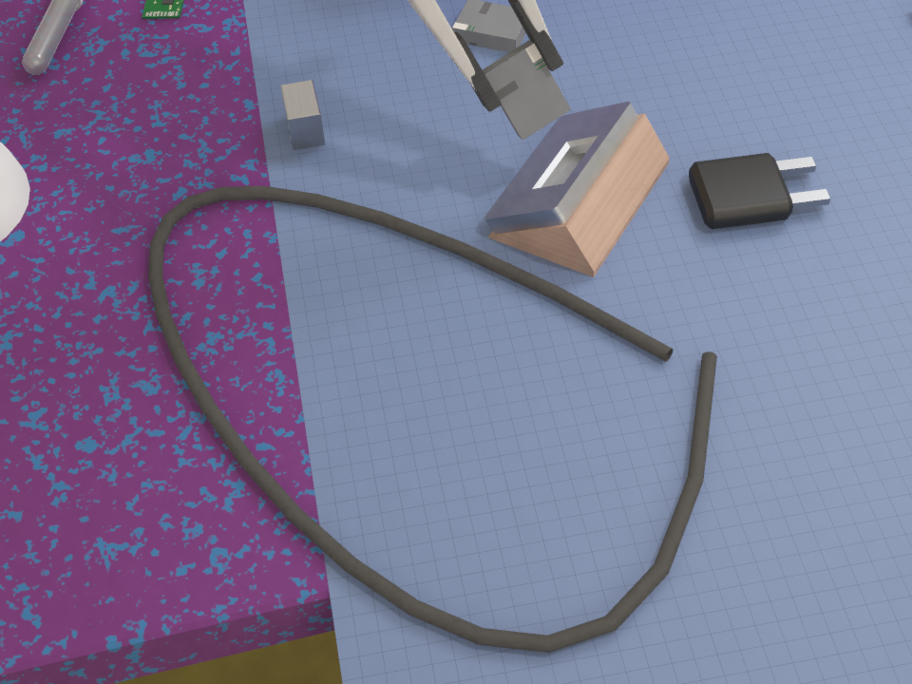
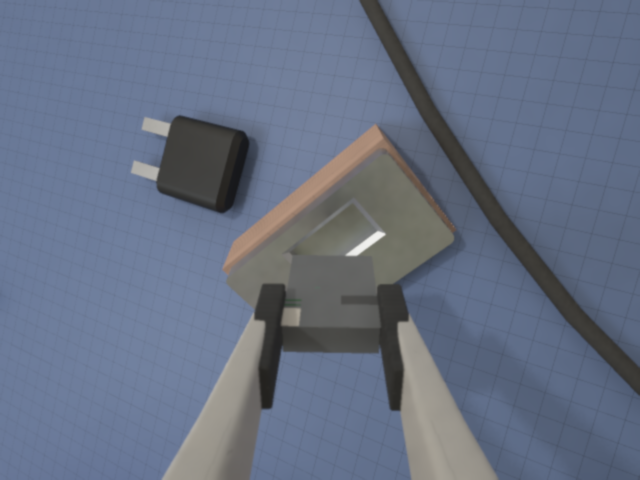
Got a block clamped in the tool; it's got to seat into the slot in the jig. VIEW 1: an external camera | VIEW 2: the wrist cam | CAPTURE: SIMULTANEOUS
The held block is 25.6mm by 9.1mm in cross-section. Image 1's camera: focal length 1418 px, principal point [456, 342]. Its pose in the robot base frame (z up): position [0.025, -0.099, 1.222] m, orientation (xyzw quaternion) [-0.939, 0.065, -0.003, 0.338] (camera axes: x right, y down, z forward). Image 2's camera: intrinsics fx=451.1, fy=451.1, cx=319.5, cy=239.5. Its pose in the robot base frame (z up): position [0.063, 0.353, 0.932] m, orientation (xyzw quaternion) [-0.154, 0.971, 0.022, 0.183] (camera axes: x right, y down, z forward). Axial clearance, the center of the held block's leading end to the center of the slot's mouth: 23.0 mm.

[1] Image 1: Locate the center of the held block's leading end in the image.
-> [544, 123]
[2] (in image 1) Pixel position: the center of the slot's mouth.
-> [565, 162]
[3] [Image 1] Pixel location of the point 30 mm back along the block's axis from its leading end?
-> [512, 66]
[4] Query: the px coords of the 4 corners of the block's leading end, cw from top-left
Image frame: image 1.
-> [518, 136], [565, 105], [571, 109], [522, 140]
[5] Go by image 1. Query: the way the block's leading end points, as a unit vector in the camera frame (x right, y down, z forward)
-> [0.50, 0.77, 0.39]
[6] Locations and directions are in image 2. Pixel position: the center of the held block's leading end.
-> [332, 266]
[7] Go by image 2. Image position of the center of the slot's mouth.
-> [332, 244]
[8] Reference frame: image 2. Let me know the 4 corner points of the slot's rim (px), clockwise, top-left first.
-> [288, 254], [353, 204], [378, 233], [314, 280]
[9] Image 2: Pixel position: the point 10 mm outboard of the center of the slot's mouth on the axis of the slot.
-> [333, 256]
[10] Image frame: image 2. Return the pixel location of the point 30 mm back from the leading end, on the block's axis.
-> [330, 328]
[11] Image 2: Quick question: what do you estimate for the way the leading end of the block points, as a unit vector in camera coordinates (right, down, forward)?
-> [0.03, -0.50, 0.87]
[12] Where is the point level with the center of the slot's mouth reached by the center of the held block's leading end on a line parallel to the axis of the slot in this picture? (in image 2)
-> [331, 237]
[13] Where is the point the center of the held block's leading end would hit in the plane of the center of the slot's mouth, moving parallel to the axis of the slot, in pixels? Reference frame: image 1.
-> [568, 163]
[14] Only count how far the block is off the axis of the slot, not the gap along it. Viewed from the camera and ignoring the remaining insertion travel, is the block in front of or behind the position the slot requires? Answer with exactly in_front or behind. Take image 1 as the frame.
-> in_front
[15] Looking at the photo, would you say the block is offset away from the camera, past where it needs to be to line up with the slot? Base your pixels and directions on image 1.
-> No
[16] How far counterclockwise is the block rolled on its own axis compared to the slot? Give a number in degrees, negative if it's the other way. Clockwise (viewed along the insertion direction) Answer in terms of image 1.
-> -40
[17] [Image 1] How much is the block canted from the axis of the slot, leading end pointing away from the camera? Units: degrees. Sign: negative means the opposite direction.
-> -4
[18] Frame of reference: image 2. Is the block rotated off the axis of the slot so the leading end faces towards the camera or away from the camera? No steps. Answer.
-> towards
